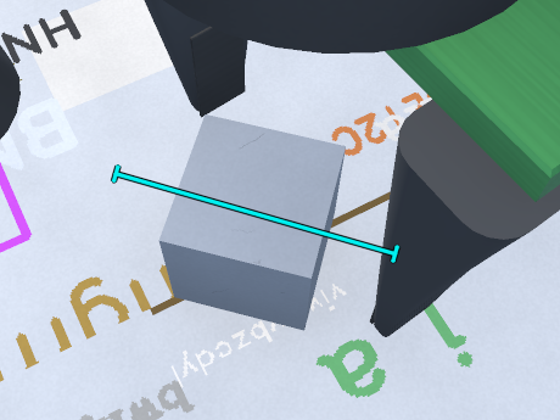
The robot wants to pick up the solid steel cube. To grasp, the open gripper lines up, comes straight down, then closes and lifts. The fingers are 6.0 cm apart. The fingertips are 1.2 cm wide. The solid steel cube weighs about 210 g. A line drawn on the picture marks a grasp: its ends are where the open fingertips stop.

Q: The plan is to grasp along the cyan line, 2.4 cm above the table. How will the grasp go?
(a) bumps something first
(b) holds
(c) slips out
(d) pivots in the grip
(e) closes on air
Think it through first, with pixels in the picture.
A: Open fingertips: (115, 173) and (395, 253)
Way in: clear.
The fingers overlap it by 0.6 cm from their tips.
Width at the pads: 3.0 cm
Once gripped, the pads press on it head-on.
Weight: about 210 g
Center of mass: (256, 225), 0.2 cm horizontally from the middle of where it's gripped
The pads can hold that.
Answer: b
